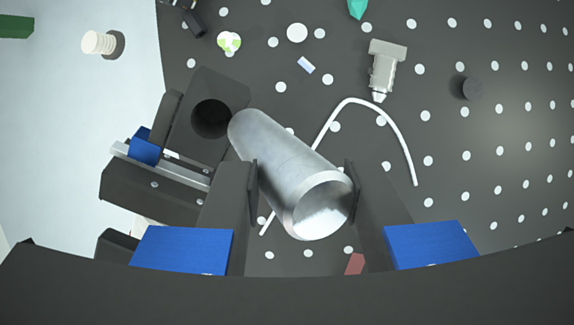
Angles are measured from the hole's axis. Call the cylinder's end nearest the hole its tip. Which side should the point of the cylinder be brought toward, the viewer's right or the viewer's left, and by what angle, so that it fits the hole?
The viewer's right, 12°
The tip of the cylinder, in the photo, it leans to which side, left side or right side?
left
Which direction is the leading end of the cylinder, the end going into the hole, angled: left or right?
left
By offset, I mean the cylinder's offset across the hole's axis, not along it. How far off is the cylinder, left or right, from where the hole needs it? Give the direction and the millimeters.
21.7 mm right
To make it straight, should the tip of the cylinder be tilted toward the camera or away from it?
The tip should be tilted 4° toward the camera.
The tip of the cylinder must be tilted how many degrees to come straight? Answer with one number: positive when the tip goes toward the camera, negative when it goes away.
+4°
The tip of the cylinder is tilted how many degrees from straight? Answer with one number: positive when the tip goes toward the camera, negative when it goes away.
-4°
